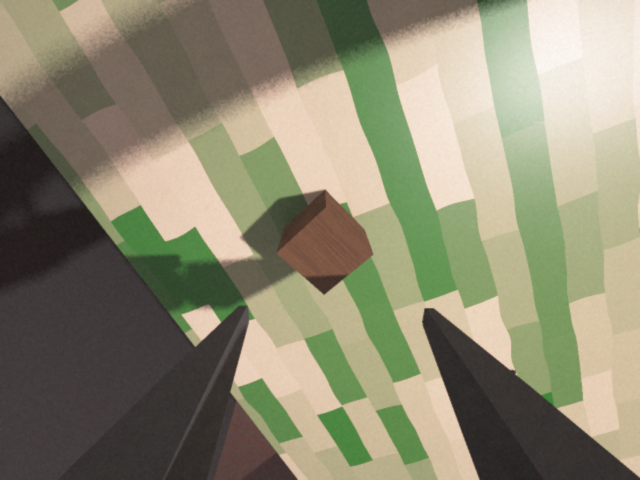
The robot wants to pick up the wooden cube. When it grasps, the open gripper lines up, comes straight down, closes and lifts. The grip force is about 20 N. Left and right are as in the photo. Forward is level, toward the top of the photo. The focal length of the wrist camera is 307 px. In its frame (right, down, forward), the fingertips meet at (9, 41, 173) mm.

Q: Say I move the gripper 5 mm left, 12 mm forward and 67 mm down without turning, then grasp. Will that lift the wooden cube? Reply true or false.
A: true

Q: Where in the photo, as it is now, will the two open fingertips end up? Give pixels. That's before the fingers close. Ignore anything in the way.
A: (259, 244) and (390, 246)

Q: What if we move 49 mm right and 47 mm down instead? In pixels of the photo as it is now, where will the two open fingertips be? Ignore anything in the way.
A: (332, 271) and (472, 273)

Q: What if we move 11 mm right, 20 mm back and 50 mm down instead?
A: (281, 293) and (414, 295)

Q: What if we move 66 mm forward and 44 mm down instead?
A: (254, 178) and (415, 180)

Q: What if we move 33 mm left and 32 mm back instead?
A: (199, 355) and (361, 358)

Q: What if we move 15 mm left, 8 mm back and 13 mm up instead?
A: (217, 340) and (401, 343)

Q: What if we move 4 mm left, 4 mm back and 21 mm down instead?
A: (250, 297) and (405, 299)

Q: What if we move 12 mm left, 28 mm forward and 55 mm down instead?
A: (245, 230) and (386, 232)

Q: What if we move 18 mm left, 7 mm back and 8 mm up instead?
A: (213, 331) and (392, 333)
